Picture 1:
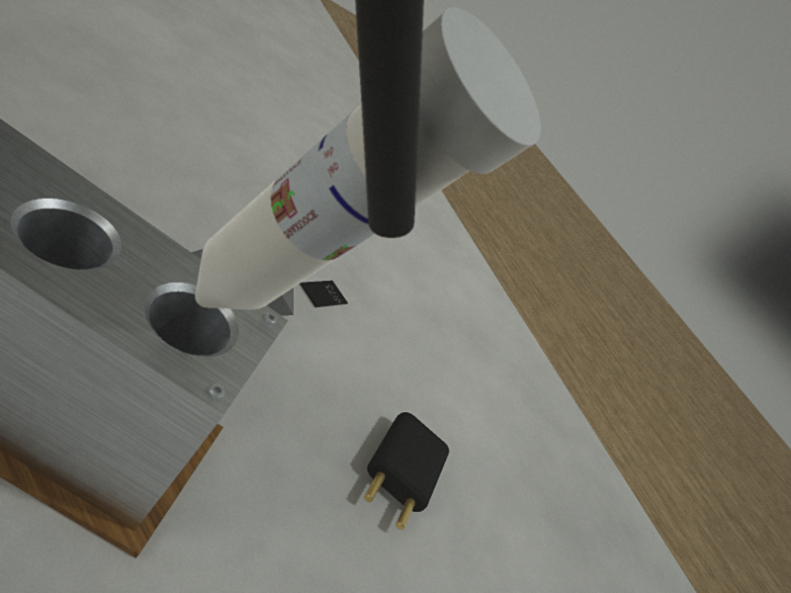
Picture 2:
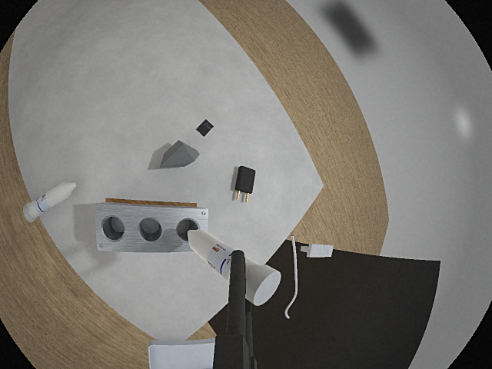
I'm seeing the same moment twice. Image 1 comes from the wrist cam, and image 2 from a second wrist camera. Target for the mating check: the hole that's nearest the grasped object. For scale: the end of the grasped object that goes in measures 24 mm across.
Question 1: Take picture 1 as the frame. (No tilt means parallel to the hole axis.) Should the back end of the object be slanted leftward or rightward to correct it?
It should be slanted leftward.
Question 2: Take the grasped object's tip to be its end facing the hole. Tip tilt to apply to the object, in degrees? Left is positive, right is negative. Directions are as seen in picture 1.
-12°
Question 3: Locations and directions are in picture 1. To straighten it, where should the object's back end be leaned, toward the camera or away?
It should be leaned away from the camera.
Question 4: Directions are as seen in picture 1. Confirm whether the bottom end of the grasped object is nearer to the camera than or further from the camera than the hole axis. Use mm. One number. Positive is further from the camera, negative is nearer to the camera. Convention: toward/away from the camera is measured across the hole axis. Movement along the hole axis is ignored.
-0.2
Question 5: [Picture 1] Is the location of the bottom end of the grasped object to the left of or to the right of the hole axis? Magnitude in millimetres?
Left, 0.5 mm
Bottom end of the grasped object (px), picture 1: (204, 298)
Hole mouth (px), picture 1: (193, 318)
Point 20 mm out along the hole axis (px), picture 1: (221, 275)
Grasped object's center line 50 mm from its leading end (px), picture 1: (301, 223)
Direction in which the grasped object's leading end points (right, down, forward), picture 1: [-0.69, 0.37, 0.62]
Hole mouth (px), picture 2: (188, 230)
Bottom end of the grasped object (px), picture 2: (189, 232)
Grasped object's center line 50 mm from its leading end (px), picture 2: (215, 253)
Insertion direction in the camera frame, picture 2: [-0.51, 0.07, 0.86]
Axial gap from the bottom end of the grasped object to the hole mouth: 9.3 mm
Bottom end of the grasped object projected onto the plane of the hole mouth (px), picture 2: (187, 230)
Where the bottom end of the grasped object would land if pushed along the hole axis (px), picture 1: (192, 317)
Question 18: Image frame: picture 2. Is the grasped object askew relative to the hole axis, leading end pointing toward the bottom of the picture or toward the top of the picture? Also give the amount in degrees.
Up, 13°
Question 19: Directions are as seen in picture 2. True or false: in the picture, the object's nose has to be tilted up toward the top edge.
False
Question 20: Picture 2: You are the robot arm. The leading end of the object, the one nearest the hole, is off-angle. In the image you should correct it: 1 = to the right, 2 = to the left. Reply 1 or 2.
1
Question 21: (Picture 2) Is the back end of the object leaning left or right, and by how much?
Right, 13°
